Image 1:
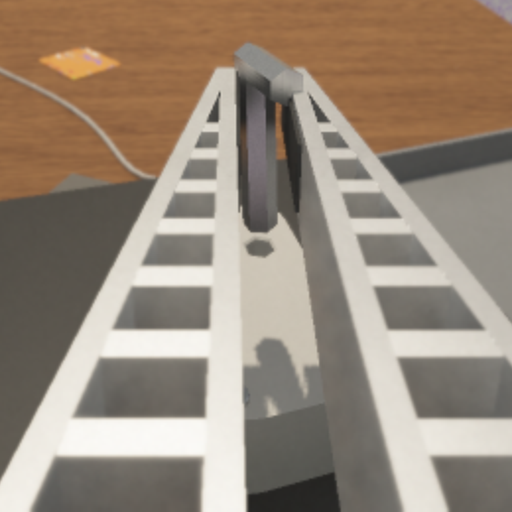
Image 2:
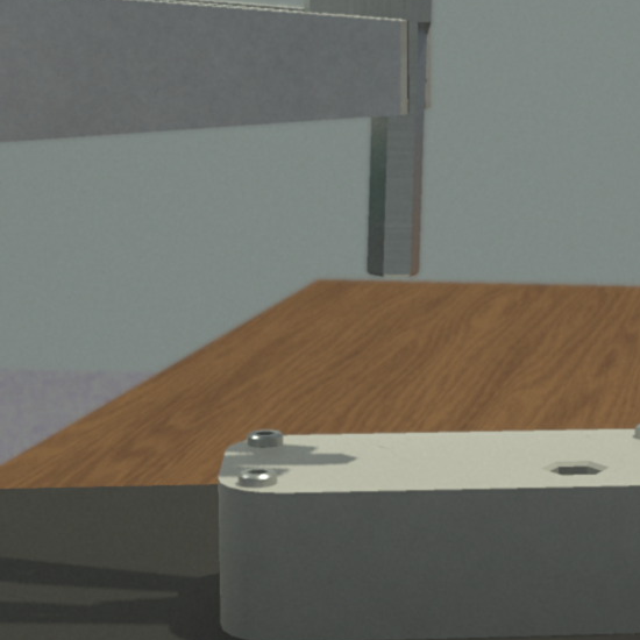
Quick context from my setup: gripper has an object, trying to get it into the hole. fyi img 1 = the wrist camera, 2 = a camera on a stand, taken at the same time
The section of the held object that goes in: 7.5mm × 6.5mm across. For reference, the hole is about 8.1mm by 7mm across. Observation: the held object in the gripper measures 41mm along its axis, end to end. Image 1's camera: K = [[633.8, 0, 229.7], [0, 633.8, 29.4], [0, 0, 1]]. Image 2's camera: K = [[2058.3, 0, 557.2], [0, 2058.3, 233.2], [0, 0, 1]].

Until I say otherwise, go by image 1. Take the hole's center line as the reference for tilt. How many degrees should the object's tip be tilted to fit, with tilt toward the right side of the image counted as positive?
-2.1°
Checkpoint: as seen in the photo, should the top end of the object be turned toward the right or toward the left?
right
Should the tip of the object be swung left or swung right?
It should be swung left.
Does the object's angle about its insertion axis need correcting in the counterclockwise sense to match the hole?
No.
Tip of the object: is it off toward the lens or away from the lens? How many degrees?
Toward the lens, 1.5°
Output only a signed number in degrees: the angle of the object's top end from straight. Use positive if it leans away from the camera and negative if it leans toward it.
1.5
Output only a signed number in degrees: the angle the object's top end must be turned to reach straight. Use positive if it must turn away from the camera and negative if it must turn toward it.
-1.5
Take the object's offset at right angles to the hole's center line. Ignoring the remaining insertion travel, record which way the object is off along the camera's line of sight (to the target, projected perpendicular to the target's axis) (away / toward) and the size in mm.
Toward, 26.3 mm
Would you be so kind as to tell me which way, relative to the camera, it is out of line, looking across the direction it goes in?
Toward the camera
